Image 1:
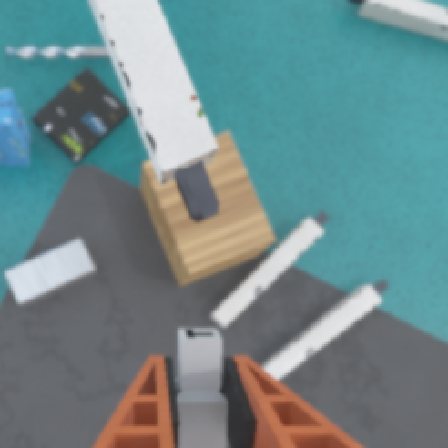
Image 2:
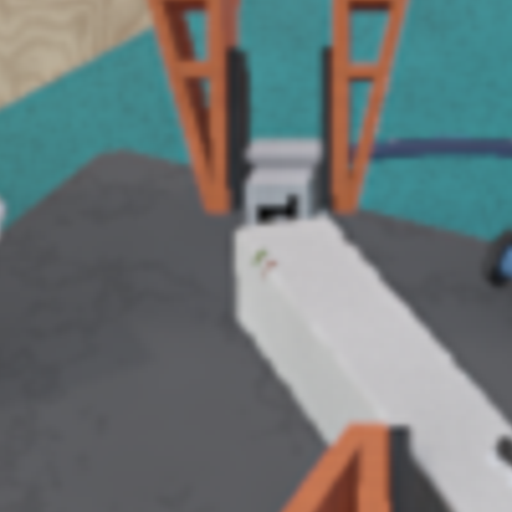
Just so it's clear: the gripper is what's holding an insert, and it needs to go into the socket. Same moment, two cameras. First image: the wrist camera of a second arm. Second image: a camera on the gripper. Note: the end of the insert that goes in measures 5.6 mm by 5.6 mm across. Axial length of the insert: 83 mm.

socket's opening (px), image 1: (199, 333)
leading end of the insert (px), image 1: (207, 218)
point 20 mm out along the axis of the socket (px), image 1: (202, 238)
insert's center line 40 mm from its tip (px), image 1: (124, 11)
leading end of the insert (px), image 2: (256, 235)
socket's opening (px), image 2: (277, 214)
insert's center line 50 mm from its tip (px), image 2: (438, 464)
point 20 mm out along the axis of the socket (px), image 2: (263, 253)
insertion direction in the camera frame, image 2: [0.01, -0.32, 0.95]
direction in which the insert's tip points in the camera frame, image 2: [-0.38, -0.44, 0.81]
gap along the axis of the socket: 24.0 mm
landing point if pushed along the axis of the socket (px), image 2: (274, 190)
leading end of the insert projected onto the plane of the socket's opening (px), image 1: (203, 338)
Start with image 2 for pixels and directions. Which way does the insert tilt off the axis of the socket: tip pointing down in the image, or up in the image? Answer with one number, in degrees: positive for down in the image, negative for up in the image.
-9
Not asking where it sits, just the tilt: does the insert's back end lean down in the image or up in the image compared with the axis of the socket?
down
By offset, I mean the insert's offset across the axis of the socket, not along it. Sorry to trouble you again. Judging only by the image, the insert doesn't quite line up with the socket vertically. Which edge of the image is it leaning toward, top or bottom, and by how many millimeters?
Top, 3.3 mm
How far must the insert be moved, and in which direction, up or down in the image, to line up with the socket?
3.3 mm down
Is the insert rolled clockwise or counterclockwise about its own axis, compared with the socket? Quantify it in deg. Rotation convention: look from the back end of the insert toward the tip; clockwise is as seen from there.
Hard to tell from this view: probably between 7° clockwise and 23° counterclockwise. A closer look or another angle would help.
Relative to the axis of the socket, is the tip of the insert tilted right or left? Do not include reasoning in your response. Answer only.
left
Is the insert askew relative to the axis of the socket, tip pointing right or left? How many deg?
left, 23°
